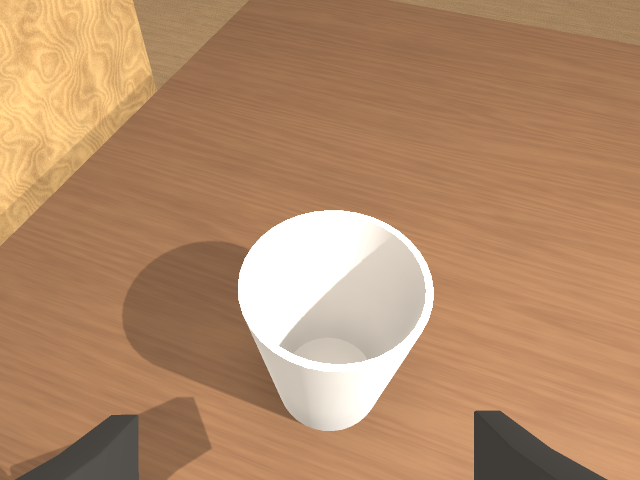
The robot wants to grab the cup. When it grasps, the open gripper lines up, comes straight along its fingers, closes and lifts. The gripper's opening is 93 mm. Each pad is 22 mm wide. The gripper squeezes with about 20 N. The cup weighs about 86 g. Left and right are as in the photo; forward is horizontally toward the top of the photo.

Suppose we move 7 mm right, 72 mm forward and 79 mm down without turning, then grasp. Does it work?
Yes.

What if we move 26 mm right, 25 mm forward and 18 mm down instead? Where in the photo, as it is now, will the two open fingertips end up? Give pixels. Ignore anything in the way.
[247, 394] and [520, 391]

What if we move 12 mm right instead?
[182, 455] and [516, 450]

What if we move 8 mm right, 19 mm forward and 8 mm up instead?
[176, 377] and [496, 374]
